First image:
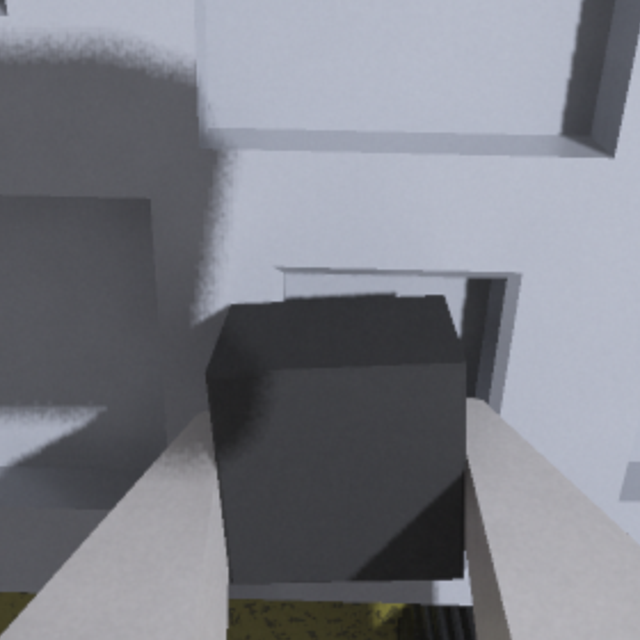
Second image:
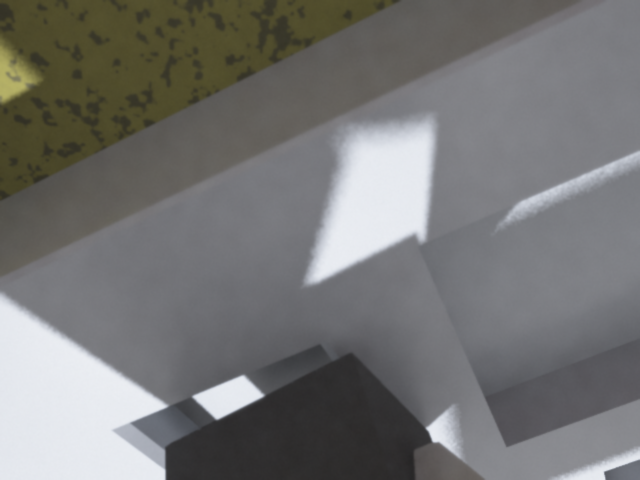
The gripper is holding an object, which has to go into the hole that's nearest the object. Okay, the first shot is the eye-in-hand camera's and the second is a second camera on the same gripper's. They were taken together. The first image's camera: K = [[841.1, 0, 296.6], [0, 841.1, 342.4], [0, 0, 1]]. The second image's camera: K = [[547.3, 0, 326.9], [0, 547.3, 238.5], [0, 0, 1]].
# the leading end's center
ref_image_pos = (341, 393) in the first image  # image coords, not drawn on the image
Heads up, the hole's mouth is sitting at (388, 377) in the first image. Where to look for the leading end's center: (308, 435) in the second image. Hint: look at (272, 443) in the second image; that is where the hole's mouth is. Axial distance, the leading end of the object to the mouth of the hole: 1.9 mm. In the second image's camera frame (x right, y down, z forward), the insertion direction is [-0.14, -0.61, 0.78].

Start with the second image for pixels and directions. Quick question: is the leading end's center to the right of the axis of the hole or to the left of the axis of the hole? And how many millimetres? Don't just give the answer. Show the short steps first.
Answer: Leading end at (308, 435), hole at (272, 443)
Gap along the axis ≈ 1.9 mm
Pushed straight in, it lands at (306, 423)
Its miss has a component of 36.1 px right
Scale that way ≈ 6.99 px/mm
Offset = 36.1 / 6.99 = 5.2 mm
Answer: Right, 5.2 mm
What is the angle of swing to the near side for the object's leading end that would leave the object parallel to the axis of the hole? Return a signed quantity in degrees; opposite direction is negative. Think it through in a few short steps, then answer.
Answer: If it were straight, the object would be seen about 58° from end-on
It's seen about 63° from end-on
Its back end leans 63 - 58 = 5° to the far side, so its leading end points to the near side
Answer: -5
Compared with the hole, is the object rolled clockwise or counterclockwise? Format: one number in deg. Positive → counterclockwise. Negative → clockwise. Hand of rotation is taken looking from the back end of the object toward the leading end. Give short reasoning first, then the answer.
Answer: Across its leading end, its midline runs from (230, 472) to (391, 395)
Matched to the hole, that would run from (225, 470) to (393, 398)
So it's rolled about 5° counterclockwise
Answer: 5
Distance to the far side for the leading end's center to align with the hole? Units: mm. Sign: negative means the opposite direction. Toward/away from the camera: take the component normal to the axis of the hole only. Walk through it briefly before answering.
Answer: The second image: leading end at (308, 435), hole at (272, 443)
The first image: leading end at (341, 393), hole at (388, 377)
Let g be the gap along the axis, d the offset away from the second image's camera, and s the offset to the right in the second image
s ≈ 5.2 mm
In the second image it looks -0.6 mm out along the axis: 0.85 g + 0.53 d - 0.02 s = -0.6
In the first image it looks 1.4 mm out along the axis: 0.52 g - 0.71 d - 0.48 s = 1.4
Solving: g = 1.9 mm, d = -4.1 mm
Answer: 4.1
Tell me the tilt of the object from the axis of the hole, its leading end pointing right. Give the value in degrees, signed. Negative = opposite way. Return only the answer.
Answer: -4
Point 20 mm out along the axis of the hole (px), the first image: (401, 466)
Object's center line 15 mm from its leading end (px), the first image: (340, 449)
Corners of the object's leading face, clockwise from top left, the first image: (235, 306), (439, 297), (440, 475), (253, 480)
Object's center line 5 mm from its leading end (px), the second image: (315, 469)
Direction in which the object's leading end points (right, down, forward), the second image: [-0.22, -0.66, 0.72]
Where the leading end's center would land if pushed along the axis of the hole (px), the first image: (341, 386)
